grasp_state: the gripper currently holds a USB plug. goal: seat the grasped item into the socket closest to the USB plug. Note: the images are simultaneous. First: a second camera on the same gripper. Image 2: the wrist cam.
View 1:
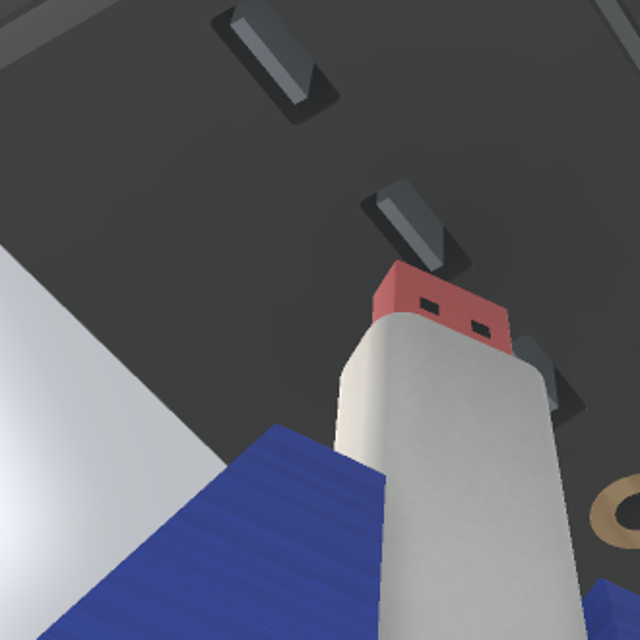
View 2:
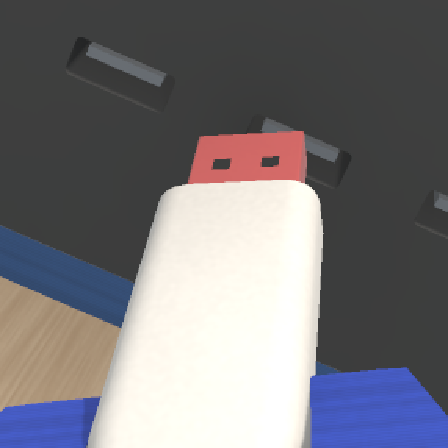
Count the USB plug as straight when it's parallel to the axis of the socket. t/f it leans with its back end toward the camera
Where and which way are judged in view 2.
false
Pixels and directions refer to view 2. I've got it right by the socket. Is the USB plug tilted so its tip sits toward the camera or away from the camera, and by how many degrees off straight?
Tip toward the camera, 6°
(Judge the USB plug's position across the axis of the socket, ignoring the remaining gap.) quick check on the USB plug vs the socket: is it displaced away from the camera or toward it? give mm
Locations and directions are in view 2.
toward the camera, 1 mm
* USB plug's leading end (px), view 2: [253, 148]
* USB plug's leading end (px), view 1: [441, 302]
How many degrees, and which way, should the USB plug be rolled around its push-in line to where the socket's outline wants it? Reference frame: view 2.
28° clockwise.
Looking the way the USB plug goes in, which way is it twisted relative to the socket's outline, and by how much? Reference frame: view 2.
Counterclockwise, 28°
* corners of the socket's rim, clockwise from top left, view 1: [357, 203], [405, 176], [476, 267], [430, 292]
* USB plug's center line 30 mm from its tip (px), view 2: [217, 356]
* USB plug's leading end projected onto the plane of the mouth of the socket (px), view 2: [259, 131]
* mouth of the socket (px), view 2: [295, 151]
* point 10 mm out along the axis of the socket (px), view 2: [284, 196]
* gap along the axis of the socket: 4 mm
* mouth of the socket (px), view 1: [418, 235]
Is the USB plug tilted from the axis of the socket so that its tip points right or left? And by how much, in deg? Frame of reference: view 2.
left, 5°
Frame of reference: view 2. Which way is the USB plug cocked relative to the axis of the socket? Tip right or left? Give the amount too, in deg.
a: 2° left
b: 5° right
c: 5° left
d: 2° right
c
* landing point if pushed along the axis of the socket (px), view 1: [440, 272]
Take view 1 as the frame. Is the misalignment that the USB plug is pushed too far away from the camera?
Yes
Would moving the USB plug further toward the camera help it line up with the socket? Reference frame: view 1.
Yes
